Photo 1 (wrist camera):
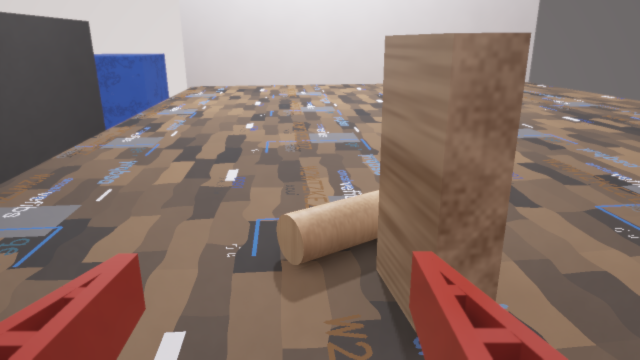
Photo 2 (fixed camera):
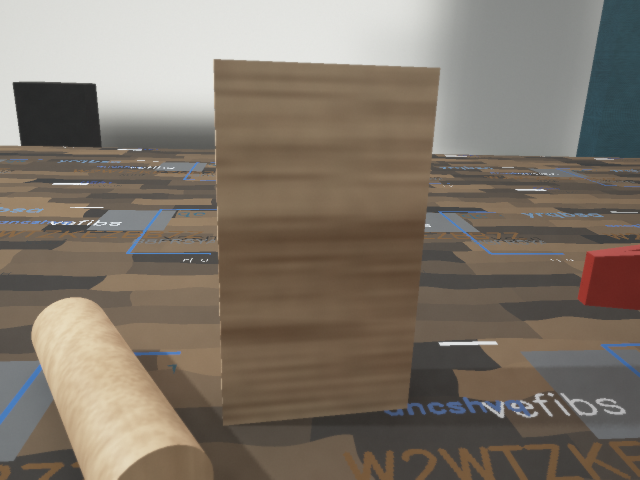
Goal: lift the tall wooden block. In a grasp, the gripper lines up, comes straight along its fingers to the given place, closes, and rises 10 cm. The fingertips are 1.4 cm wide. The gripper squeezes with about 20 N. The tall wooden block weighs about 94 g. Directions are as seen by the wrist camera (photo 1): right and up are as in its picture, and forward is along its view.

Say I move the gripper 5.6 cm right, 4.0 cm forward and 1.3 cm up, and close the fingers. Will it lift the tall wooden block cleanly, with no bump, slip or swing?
No

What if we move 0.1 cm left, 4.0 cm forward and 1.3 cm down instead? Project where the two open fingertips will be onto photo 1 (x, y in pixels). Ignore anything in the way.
(188, 292) and (381, 291)

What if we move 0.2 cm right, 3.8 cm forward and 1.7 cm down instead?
(196, 306) and (390, 305)
